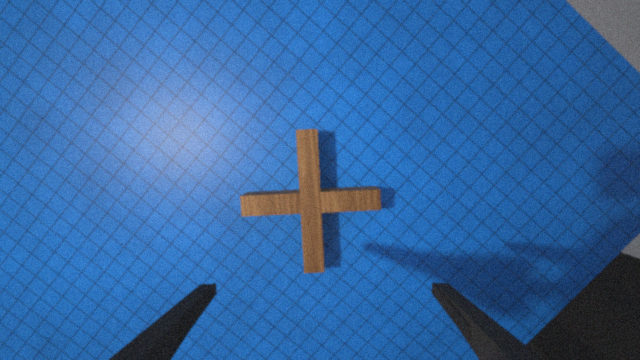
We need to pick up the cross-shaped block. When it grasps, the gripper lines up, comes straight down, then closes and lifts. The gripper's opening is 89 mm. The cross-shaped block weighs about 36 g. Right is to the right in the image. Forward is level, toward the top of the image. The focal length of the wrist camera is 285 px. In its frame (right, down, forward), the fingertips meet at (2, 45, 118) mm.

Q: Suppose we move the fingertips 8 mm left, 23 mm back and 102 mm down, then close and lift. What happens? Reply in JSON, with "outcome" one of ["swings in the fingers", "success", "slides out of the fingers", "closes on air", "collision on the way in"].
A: {"outcome": "success"}
